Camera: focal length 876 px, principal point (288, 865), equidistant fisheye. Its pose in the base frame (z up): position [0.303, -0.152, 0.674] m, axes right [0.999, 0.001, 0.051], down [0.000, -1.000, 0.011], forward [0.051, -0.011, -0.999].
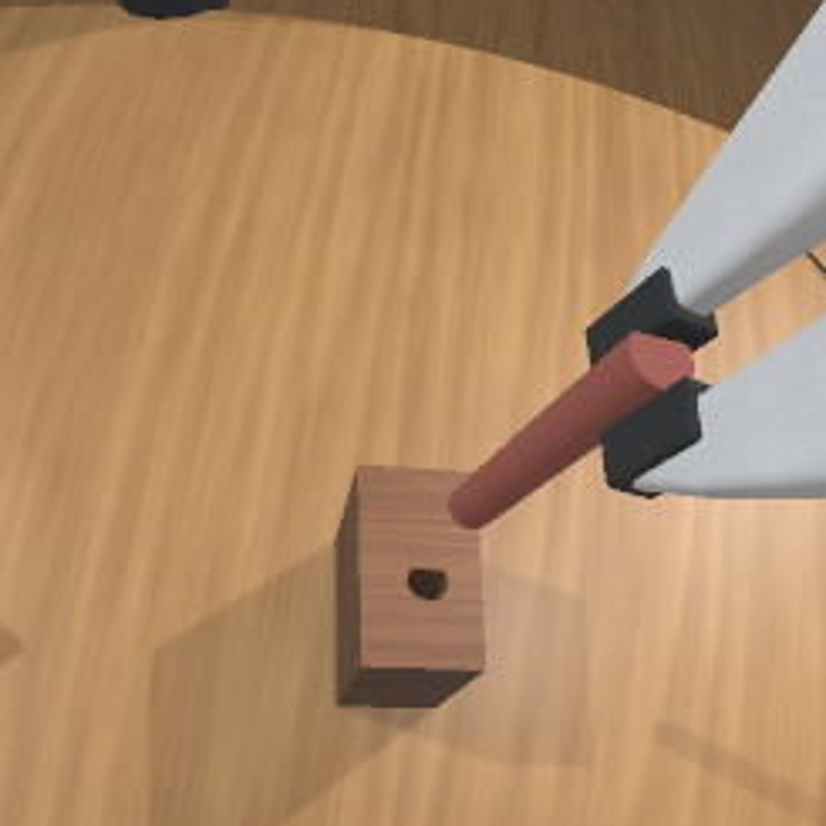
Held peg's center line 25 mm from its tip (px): (528, 460)
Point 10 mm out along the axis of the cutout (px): (438, 565)
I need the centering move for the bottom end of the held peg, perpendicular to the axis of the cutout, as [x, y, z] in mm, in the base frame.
[-0.1, -1.9, 0.0]
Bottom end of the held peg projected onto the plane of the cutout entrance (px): (428, 572)
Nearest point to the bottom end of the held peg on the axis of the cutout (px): (471, 517)
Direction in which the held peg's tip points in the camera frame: [-0.13, -0.12, 0.98]
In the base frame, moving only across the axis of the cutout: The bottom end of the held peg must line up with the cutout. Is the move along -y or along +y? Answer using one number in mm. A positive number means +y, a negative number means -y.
-2
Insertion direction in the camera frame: [-0.05, -0.01, 1.00]
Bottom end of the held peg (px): (471, 507)
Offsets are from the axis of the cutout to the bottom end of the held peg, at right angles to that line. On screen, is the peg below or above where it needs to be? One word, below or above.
above
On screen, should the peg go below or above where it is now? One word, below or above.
below
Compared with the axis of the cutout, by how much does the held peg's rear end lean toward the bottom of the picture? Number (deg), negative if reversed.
6.1
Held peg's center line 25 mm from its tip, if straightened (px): (514, 442)
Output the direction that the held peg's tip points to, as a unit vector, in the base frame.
[-0.08, 0.11, -0.99]
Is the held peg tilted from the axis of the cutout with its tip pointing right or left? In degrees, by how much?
4.4° left
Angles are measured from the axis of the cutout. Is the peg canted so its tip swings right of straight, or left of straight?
Left
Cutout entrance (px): (427, 581)
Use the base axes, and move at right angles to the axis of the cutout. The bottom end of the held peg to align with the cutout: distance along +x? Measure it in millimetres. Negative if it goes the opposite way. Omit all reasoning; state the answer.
0
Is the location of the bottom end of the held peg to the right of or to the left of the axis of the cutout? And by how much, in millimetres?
0 mm
